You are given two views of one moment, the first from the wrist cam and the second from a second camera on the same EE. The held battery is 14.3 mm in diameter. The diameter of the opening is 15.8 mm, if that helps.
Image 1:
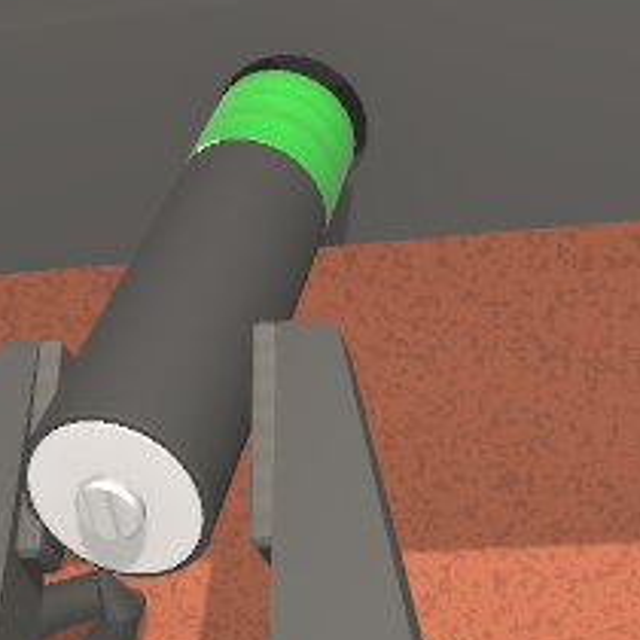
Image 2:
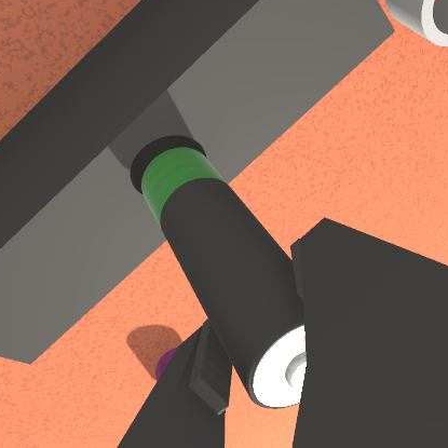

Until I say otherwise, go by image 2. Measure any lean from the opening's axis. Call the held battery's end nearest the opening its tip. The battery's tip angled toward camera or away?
away
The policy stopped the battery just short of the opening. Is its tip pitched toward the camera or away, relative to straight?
Its tip is pitched away from the camera.
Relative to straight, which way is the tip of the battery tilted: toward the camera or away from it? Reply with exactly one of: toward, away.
away
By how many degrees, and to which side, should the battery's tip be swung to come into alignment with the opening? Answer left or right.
4 degrees, right
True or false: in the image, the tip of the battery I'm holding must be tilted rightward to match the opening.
True
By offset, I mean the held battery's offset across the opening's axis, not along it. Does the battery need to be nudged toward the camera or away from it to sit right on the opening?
Toward it
